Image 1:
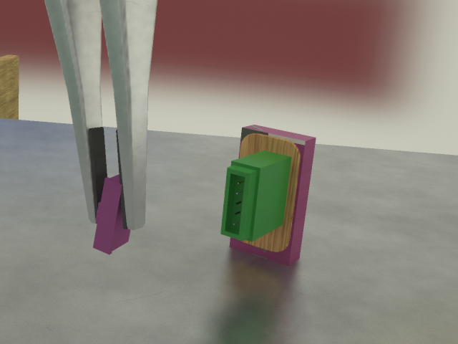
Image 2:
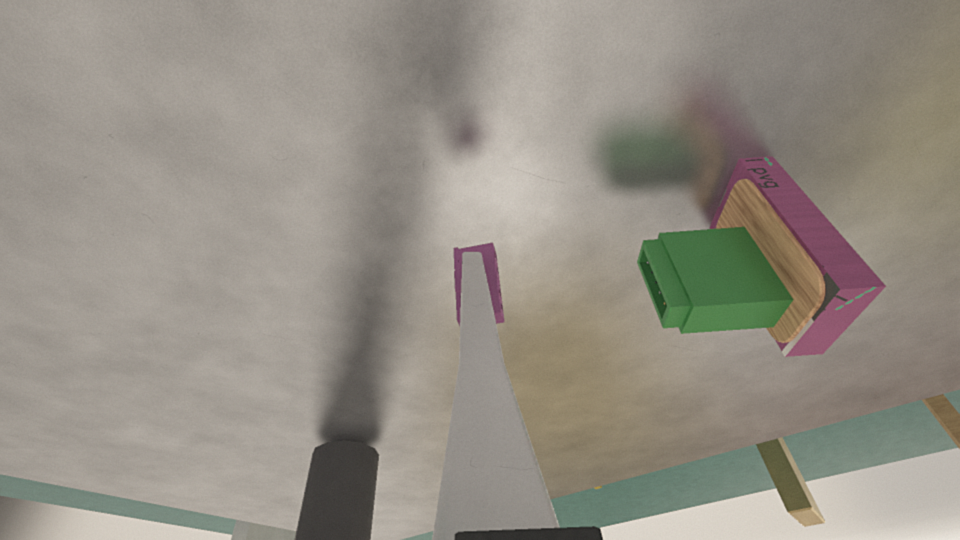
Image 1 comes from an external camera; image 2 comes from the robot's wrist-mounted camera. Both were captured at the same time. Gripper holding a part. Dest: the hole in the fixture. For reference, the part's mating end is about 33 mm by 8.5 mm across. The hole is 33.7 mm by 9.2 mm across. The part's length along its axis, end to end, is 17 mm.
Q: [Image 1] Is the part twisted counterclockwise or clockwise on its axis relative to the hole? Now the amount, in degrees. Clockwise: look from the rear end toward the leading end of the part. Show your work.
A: Across its leading end, its midline runs from (121, 238) to (133, 174)
Matched to the hole, that would run from (125, 239) to (128, 173)
So it's rolled about 8° clockwise
=> 8° clockwise
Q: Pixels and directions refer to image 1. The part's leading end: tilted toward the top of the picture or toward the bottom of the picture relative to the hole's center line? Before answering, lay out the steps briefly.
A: Leading end at (127, 207)
10 mm back along its center line: (115, 212)
If it were straight, that would be at (112, 211)
The difference has a component of 1.8 px toward the bottom of the picture
At about 2.19 px/mm, that's 1.8 / 2.19 = 0.8 mm
Its rear end leans asin(0.8 / 10) = 5° that way, so its leading end points toward the top of the picture
=> Up
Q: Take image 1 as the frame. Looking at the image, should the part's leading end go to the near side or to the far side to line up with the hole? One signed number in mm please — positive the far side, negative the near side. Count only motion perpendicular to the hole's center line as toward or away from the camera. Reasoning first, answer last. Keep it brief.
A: Image 1: leading end at (127, 207), hole at (234, 204)
Image 2: leading end at (498, 280), hole at (652, 282)
Let g be the gap along the axis, d the offset away from image 1's camera, and s the offset downward in image 1
s ≈ -18.6 mm
In image 1 it looks 46.9 mm out along the axis: 0.56 g + 0.83 d + 0.04 s = 46.9
In image 2 it looks 56.8 mm out along the axis: 0.94 g - 0.11 d + 0.33 s = 56.8
Solving: g = 68.3 mm, d = 11.3 mm
=> -11.3
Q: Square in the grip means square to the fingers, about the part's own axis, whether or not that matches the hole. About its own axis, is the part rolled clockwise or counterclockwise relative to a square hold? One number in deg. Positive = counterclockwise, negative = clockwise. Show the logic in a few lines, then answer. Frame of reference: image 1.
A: Across its leading end, its midline runs from (121, 238) to (133, 174)
Square in the fingers, that would run from (130, 240) to (123, 172)
So it's rolled about 19° clockwise
=> -19
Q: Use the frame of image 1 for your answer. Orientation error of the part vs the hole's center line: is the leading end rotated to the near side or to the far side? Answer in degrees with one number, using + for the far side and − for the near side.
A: +8
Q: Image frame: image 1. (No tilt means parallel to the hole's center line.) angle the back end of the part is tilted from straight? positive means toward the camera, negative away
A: +8°
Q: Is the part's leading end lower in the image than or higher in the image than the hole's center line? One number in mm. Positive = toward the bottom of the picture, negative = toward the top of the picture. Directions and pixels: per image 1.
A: -18.6
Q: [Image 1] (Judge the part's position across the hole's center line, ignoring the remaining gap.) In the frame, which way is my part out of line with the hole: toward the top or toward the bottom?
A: top
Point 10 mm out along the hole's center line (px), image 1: (225, 208)
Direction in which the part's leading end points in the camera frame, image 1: [0.38, -0.21, 0.90]
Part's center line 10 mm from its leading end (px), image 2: (474, 285)
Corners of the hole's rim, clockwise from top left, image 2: (643, 248), (667, 306), (661, 319), (639, 262)
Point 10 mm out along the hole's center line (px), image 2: (629, 284)
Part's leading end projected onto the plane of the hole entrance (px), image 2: (670, 268)
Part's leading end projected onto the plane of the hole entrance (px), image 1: (206, 179)
